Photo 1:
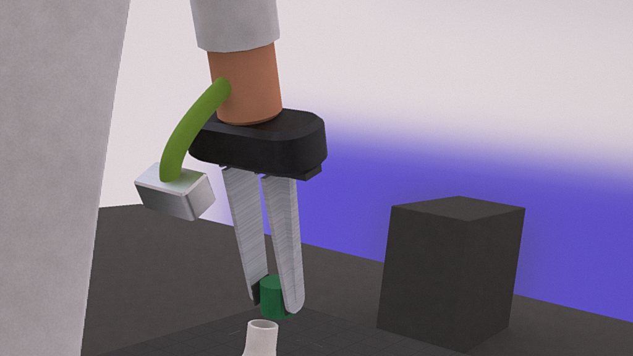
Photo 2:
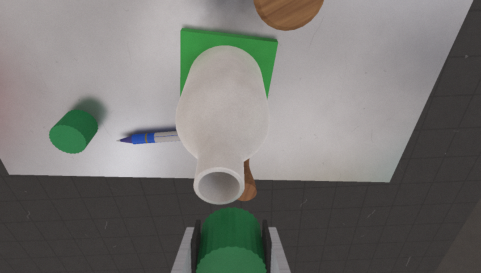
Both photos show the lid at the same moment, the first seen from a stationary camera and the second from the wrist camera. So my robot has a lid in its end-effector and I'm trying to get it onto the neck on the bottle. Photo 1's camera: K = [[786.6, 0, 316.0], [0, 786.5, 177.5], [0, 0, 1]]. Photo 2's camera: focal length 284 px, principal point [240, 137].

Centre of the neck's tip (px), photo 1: [263, 324]
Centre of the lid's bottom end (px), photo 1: [279, 311]
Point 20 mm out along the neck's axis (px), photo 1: [266, 298]
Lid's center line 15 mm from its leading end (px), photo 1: [278, 293]
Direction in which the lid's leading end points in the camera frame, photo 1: [0.02, 0.96, 0.27]
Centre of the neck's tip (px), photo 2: [219, 187]
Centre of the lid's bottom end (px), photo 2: [231, 231]
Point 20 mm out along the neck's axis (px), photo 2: [216, 222]
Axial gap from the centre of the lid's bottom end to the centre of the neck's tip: 4.3 mm
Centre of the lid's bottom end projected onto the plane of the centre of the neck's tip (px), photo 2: [231, 224]
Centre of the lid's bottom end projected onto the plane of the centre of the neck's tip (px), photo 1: [278, 316]
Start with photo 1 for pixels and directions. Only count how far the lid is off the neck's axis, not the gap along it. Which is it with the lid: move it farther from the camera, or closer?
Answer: Move it closer to the camera, 24.2 mm.
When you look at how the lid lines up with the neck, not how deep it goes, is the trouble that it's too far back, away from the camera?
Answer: Yes
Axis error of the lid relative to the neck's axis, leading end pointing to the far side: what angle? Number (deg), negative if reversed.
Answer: +9
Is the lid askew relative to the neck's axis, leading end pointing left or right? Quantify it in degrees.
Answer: 8° right
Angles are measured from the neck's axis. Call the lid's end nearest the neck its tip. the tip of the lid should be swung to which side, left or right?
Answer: left
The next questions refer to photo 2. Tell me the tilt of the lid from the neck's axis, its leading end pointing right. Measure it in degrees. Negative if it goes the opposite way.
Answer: 0
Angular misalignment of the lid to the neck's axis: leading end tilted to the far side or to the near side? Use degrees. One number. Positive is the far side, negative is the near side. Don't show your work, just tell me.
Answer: +12
